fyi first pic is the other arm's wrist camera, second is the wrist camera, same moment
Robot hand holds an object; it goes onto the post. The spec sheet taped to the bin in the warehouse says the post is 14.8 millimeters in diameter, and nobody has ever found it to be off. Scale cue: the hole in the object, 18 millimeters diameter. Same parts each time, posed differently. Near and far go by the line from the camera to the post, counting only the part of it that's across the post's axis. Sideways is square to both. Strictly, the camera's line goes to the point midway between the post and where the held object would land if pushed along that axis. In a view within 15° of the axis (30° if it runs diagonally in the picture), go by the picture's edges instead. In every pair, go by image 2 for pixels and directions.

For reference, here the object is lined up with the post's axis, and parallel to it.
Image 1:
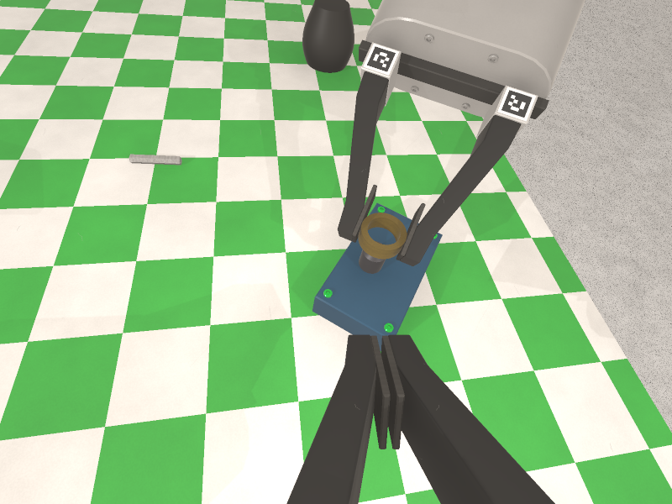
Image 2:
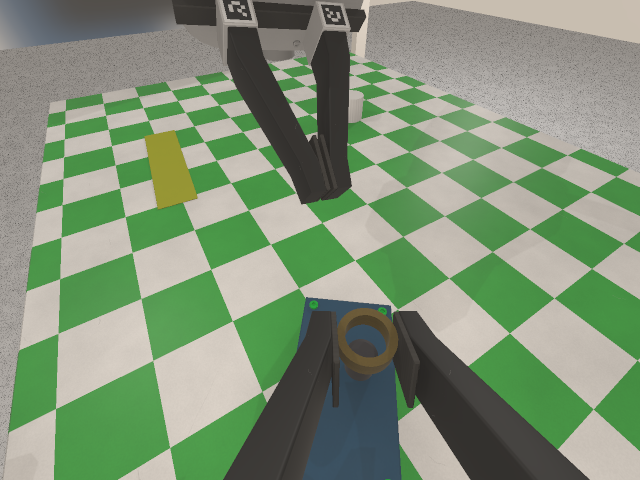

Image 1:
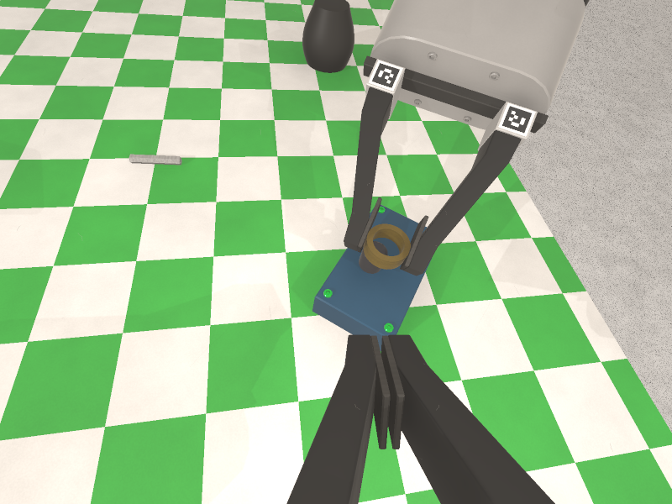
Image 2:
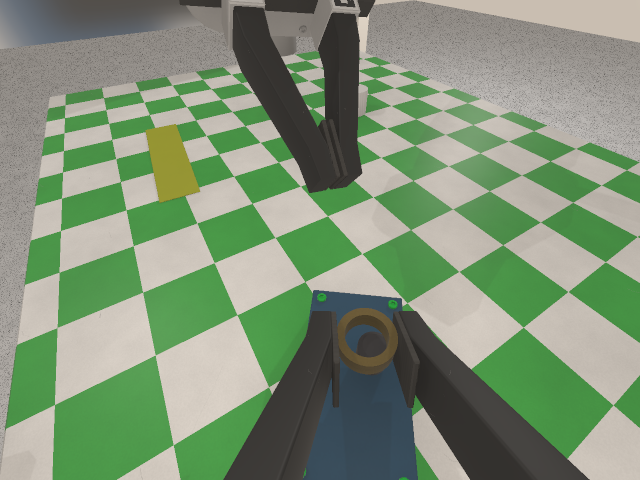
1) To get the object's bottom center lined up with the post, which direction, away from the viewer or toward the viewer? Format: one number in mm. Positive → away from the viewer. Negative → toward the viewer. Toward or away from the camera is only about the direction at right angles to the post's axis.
1.8
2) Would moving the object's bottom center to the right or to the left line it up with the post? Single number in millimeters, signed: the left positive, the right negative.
-4.1
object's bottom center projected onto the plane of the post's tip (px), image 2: [364, 345]
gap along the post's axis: 1.9 mm

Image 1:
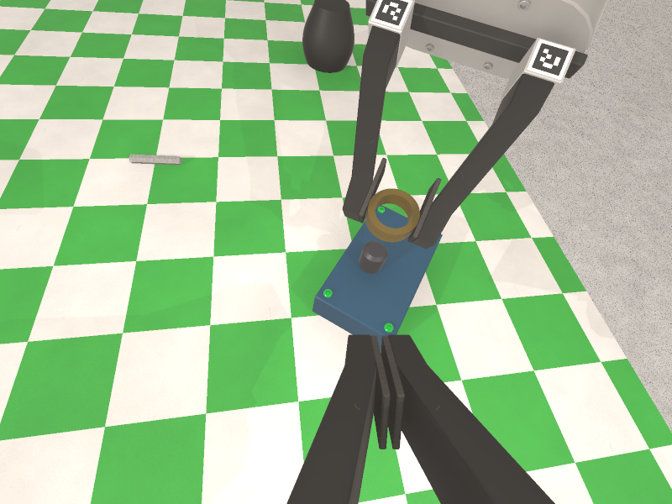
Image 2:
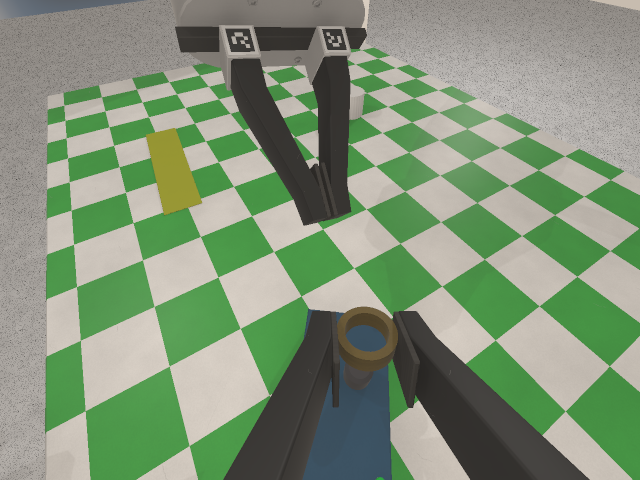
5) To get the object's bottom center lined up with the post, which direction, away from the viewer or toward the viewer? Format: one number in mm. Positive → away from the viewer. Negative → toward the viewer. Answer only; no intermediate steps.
-1.5
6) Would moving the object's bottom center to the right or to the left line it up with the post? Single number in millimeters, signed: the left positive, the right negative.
-1.3
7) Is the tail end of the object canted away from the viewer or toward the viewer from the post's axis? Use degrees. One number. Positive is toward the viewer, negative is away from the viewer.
-11.0
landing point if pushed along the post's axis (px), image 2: [358, 363]
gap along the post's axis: 30.6 mm
